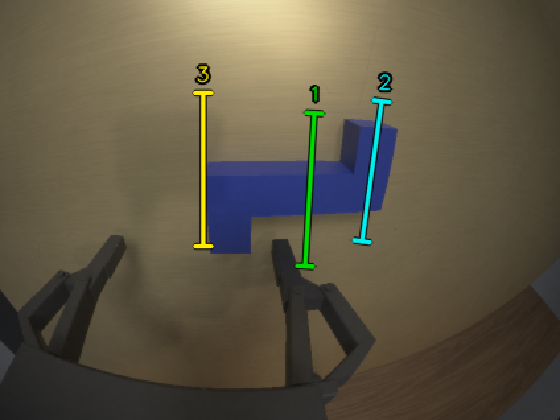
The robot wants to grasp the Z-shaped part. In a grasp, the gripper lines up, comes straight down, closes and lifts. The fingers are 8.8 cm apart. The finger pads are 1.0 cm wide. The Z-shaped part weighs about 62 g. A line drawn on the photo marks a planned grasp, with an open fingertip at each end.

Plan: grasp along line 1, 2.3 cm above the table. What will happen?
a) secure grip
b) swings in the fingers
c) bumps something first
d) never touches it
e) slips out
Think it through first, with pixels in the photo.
Open fingertips: (314, 113) and (305, 266)
Way in: clear.
Between the pads: nothing. They close 0.3 cm short of it.
Answer: d
